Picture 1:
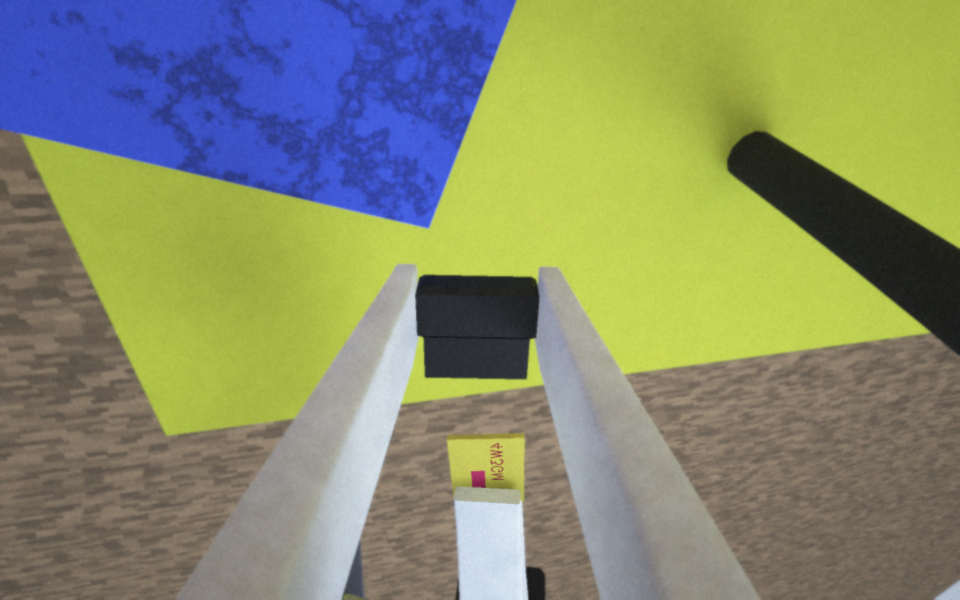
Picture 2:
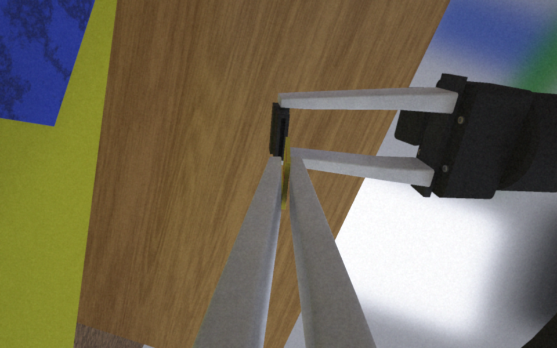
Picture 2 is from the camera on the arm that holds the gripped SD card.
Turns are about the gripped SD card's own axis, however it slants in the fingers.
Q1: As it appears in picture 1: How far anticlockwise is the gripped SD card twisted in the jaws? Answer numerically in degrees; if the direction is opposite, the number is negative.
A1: 5.2
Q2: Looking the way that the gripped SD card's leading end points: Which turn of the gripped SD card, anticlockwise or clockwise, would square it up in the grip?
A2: Anticlockwise
